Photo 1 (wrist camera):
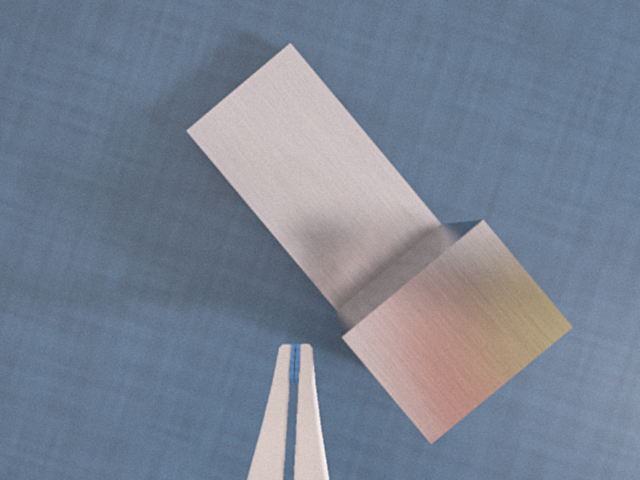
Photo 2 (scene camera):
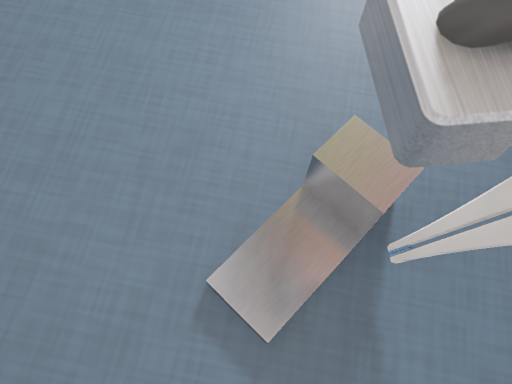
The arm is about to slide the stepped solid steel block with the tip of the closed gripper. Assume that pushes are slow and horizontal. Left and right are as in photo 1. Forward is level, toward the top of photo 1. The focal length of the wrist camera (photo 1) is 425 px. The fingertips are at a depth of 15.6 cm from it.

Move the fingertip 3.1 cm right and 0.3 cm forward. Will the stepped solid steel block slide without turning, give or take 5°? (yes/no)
no

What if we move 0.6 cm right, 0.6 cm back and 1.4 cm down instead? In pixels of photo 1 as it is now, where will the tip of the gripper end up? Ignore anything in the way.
(314, 353)

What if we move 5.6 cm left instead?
(142, 347)
